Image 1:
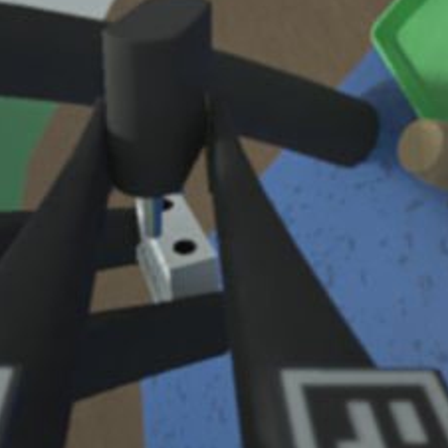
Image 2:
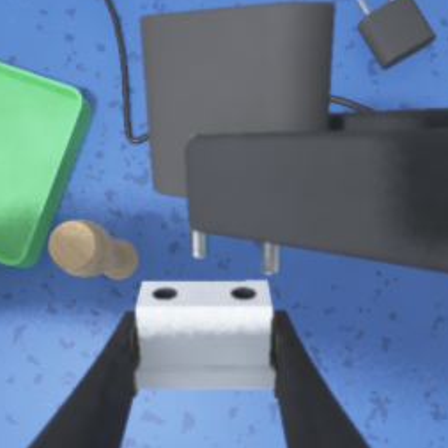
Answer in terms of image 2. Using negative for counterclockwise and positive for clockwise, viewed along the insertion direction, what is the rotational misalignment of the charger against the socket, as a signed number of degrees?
+34°
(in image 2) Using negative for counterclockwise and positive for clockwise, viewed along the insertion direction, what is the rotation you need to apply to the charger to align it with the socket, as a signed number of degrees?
-34°
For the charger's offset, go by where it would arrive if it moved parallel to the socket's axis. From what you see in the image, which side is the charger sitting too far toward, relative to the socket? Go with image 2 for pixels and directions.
The right
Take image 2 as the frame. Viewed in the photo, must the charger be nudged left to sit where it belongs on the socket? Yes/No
Yes
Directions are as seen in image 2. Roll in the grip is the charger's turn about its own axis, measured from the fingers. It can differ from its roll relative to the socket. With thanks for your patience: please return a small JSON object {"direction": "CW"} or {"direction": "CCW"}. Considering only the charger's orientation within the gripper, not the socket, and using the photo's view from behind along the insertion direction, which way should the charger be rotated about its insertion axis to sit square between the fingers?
{"direction": "CCW"}
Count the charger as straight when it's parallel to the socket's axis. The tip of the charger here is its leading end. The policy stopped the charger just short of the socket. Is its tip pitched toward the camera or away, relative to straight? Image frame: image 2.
Its tip is pitched toward the camera.
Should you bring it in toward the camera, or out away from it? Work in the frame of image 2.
Out away from it
